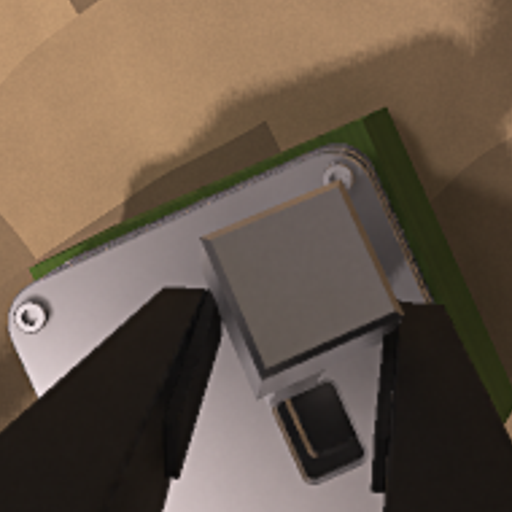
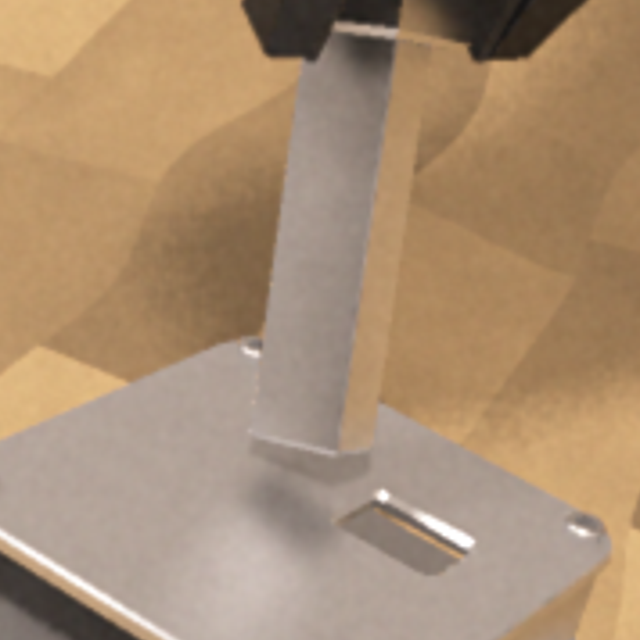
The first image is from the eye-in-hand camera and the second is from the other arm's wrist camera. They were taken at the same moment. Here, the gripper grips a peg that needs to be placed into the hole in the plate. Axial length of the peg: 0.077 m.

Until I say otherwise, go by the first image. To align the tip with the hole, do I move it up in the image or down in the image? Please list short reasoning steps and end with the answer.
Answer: Tip at (276, 360), hole at (320, 432)
Gap along the axis ≈ 5.3 mm
Pushed straight in, it lands at (279, 353)
Its miss has a component of 78.8 px up in the image
Scale that way ≈ 5.47 px/mm
Offset = 78.8 / 5.47 = 14.4 mm
So: Down

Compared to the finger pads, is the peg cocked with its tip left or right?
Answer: Left

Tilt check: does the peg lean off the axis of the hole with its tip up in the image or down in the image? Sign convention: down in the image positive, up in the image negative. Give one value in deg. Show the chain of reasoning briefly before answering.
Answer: Tip at (276, 360)
50 mm back along its center line: (291, 312)
If it were straight, that would be at (247, 438)
The difference has a component of 120.4 px up in the image
At about 7.05 px/mm, that's 120.4 / 7.05 = 17.1 mm
Its back end leans asin(17.1 / 50) = 20° that way, so its tip points down in the image
So: 20

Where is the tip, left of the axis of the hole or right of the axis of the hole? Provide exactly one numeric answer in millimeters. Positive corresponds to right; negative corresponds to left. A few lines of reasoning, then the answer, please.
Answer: Tip at (276, 360), hole at (320, 432)
Gap along the axis ≈ 5.3 mm
Pushed straight in, it lands at (279, 353)
Its miss has a component of 41.2 px left
Scale that way ≈ 5.51 px/mm
Offset = 41.2 / 5.51 = 7.5 mm
So: -7.5

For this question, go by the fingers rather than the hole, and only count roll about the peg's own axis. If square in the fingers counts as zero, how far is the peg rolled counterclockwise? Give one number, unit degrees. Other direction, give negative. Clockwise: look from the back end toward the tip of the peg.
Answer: 29

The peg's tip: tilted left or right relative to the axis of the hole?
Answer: Left
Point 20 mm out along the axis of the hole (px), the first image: (314, 465)
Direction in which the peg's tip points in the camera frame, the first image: [-0.13, 0.31, 0.94]
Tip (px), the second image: (310, 445)
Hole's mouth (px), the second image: (403, 532)
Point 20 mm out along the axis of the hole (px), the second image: (443, 402)
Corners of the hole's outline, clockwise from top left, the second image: (331, 519), (378, 491), (475, 545), (430, 575)
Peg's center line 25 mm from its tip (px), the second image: (337, 257)
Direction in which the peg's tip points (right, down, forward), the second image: [-0.14, 0.97, 0.21]
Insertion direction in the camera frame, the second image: [-0.22, 0.82, 0.54]
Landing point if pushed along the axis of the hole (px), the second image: (301, 479)

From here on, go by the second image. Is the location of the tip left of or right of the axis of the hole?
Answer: Left

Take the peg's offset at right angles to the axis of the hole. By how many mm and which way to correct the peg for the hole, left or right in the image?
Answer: 15.0 mm right
